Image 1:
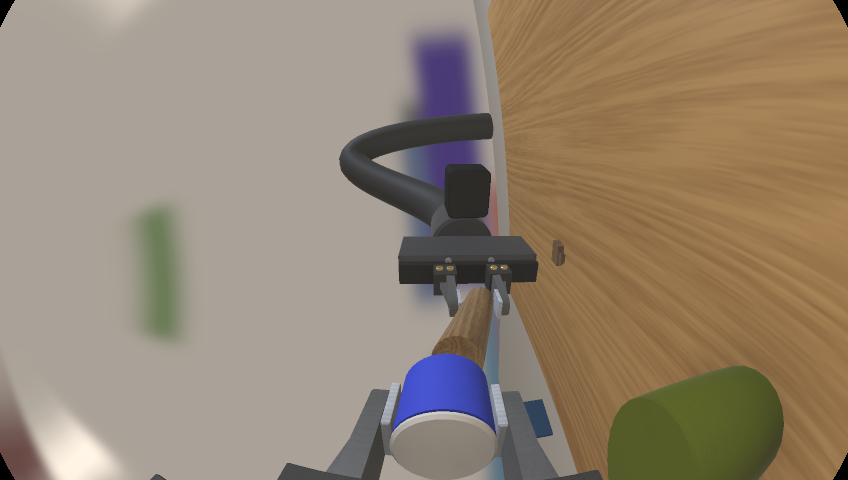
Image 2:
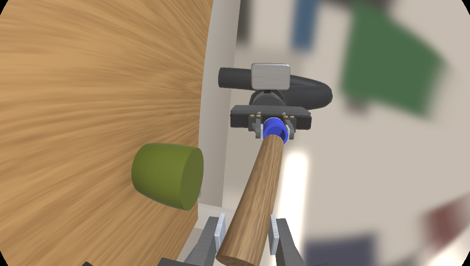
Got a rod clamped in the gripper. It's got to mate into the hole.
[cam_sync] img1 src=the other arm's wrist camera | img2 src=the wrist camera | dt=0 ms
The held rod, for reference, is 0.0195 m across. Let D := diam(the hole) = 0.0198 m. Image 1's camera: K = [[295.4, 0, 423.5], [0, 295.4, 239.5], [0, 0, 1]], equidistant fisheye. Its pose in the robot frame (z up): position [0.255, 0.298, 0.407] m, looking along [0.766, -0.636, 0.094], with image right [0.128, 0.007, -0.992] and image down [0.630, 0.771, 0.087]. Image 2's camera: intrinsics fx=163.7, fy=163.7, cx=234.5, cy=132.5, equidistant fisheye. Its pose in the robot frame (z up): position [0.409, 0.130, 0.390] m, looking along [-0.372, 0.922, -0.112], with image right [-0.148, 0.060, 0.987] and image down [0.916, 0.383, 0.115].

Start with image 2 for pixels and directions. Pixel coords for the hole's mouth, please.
(275, 136)
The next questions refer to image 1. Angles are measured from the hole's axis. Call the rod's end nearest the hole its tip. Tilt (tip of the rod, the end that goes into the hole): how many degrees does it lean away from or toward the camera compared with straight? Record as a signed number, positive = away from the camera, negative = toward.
-9°
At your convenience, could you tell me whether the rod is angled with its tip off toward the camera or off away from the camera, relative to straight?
Toward
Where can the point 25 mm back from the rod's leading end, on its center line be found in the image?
(466, 338)
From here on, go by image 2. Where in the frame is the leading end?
(273, 144)
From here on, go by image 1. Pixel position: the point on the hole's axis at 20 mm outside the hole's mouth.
(446, 354)
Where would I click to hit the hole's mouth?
(445, 387)
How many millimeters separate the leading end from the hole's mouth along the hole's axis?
18 mm
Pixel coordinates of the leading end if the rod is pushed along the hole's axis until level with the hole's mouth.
(458, 390)
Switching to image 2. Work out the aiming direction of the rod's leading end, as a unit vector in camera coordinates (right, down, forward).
[0.32, -0.45, 0.84]
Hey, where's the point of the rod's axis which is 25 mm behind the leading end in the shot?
(268, 160)
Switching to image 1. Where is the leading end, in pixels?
(457, 360)
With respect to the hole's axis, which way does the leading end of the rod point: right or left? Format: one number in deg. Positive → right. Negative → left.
-10
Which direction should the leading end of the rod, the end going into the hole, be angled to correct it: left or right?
right
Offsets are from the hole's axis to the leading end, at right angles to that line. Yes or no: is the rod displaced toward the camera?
No
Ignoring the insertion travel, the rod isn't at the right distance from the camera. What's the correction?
Bring it closer to the camera.
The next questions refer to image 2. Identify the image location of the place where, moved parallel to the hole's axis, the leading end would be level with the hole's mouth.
(271, 137)
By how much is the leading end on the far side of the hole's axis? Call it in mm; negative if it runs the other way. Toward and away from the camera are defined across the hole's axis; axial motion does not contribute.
0
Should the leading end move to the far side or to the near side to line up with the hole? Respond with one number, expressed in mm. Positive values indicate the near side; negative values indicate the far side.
0
